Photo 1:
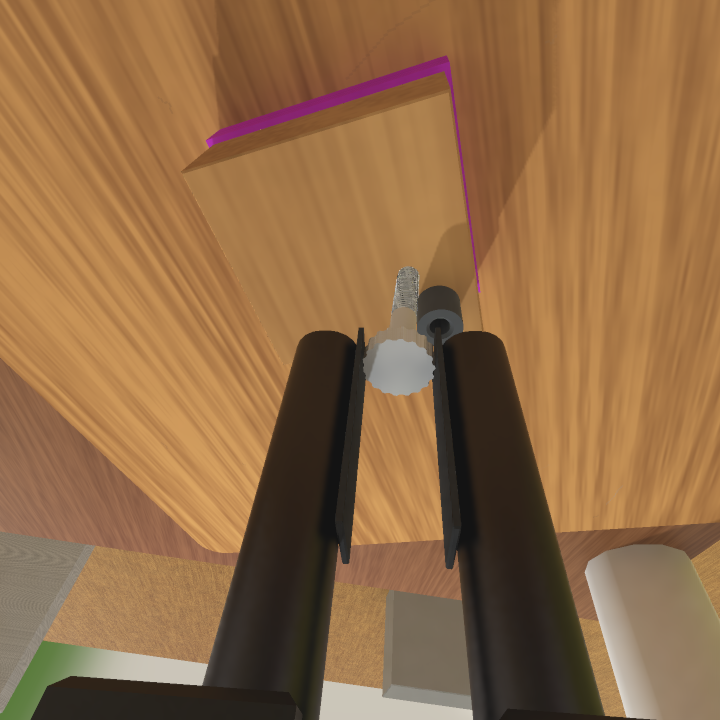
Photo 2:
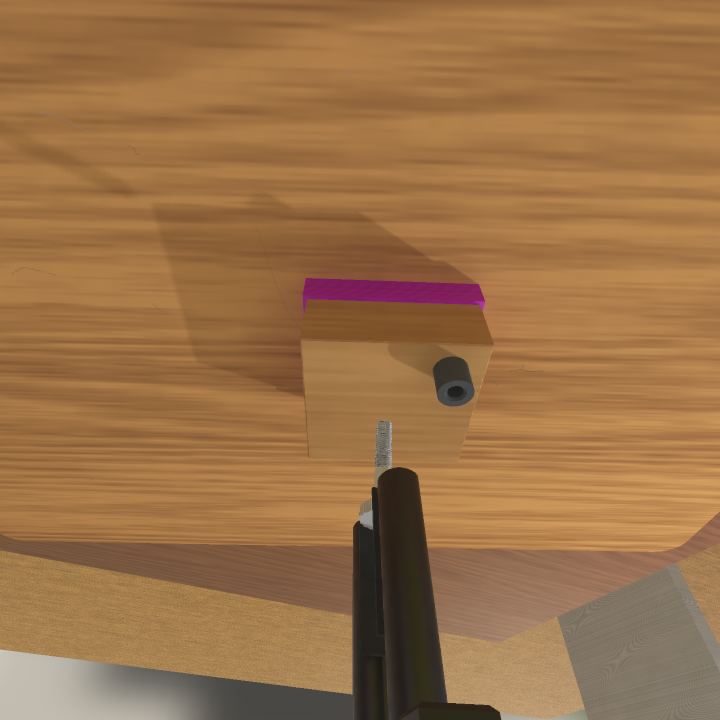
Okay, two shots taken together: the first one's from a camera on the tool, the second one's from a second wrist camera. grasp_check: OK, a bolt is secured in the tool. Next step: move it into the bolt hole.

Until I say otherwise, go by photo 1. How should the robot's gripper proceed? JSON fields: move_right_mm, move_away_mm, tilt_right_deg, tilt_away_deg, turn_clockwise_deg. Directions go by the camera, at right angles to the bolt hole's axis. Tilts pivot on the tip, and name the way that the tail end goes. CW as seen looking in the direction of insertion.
{"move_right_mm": 7.1, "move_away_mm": 23.4, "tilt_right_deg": 3, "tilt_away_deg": 3, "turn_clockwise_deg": 0}
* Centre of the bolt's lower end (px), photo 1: (408, 275)
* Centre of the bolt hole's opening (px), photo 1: (440, 328)
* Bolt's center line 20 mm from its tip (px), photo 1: (402, 325)
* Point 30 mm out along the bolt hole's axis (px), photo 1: (446, 409)
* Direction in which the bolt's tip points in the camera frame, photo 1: [0.14, -0.62, 0.78]
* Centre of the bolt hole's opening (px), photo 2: (455, 393)
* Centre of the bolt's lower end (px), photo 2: (384, 424)
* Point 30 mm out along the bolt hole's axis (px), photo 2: (472, 469)
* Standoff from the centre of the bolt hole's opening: 11 mm
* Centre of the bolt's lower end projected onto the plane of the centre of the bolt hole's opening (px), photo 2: (383, 398)
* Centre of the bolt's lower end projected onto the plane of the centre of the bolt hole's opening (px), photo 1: (408, 252)
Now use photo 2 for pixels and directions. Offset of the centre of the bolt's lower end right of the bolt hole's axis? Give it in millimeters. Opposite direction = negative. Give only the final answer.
-24
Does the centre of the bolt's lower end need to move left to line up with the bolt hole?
No
